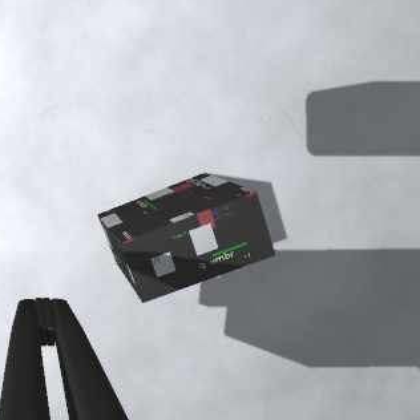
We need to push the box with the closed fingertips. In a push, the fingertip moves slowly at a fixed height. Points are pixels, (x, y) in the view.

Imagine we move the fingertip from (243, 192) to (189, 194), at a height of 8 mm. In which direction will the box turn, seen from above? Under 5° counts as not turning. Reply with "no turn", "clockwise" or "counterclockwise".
counterclockwise
